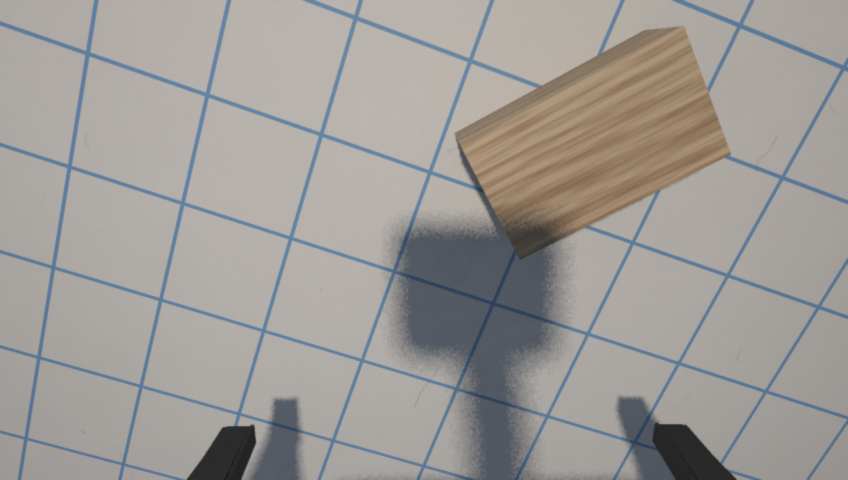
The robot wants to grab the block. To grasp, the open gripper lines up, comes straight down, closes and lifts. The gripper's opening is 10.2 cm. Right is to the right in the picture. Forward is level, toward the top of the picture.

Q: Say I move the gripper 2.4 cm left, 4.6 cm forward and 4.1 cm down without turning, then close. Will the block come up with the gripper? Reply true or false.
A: false
